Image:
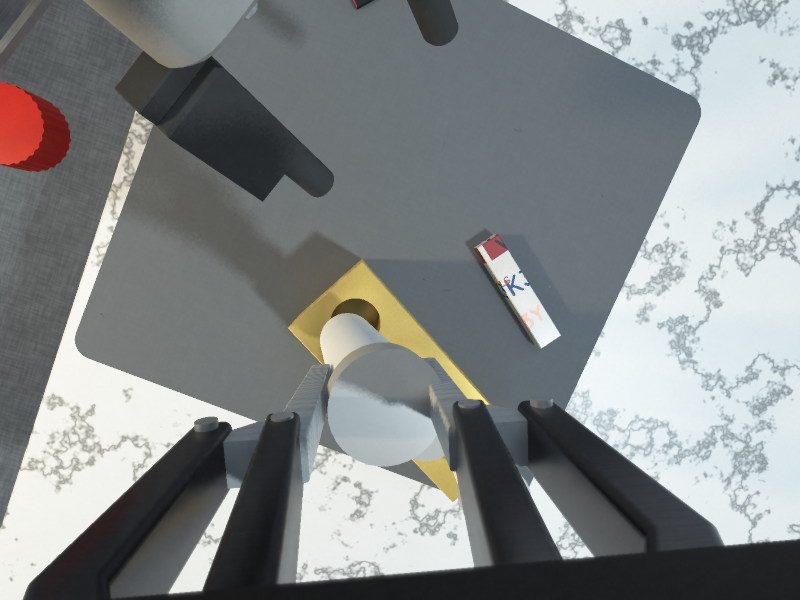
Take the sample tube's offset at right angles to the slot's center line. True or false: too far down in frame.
True
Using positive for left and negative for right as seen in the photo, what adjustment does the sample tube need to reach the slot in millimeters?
-3.8 mm
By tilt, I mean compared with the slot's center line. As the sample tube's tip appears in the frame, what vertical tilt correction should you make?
Tip tilted up
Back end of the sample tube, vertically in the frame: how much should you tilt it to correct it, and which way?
1.5°, down
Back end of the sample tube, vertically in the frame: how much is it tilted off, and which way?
1.5°, up
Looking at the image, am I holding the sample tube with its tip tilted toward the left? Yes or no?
Yes
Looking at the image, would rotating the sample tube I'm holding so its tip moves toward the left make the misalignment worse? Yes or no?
Yes
